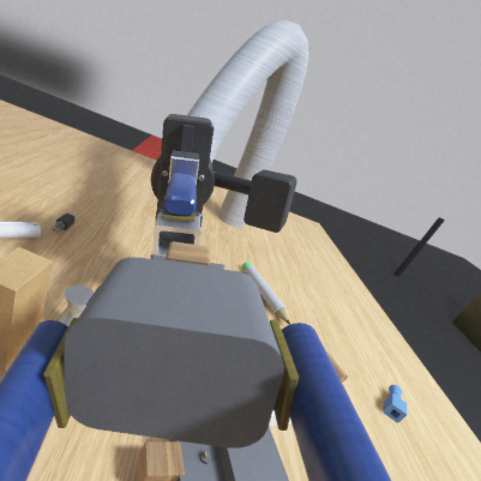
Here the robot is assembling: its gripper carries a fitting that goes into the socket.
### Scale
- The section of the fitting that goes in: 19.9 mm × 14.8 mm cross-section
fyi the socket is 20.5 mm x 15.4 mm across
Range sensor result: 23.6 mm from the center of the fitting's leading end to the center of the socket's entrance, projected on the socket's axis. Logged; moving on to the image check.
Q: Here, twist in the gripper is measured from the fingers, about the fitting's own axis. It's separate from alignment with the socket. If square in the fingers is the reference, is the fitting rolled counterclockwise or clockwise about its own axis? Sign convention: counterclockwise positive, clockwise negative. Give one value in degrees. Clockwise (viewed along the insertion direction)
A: -7

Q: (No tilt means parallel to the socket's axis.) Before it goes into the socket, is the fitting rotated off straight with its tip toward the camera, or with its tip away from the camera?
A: It's rotated with its tip away from the camera.

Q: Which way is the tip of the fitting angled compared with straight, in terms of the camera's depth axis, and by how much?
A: Away from the camera, 7°

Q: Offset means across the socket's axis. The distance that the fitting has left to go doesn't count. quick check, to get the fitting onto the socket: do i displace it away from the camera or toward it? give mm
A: away from the camera, 5 mm

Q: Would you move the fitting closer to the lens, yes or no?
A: No

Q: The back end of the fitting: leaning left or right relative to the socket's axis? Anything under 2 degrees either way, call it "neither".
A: left

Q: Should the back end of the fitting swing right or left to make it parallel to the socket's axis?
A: right

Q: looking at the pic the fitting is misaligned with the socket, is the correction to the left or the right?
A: to the left

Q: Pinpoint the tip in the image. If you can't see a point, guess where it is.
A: (188, 257)

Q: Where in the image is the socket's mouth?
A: (176, 244)

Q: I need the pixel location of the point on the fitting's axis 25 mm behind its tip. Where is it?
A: (185, 277)

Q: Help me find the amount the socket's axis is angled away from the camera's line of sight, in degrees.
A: 26

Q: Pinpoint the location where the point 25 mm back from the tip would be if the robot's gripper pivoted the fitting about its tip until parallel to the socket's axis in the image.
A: (187, 284)

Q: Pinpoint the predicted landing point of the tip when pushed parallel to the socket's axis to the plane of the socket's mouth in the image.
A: (189, 237)
